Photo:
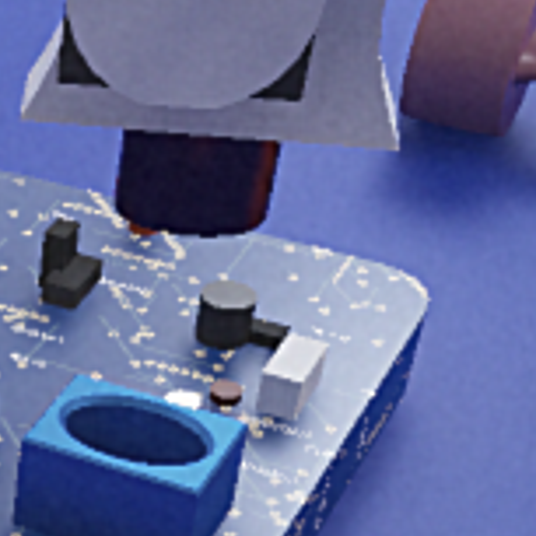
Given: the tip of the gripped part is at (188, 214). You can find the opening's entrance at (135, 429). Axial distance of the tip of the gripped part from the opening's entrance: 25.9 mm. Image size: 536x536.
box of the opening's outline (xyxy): [65, 398, 207, 461]
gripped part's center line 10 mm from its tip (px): (205, 117)
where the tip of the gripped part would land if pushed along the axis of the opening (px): (153, 434)
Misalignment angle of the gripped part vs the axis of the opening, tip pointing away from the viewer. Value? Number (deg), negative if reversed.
-1
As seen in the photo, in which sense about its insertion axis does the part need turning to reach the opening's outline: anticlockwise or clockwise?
clockwise
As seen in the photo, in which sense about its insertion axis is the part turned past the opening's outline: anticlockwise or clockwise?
anticlockwise
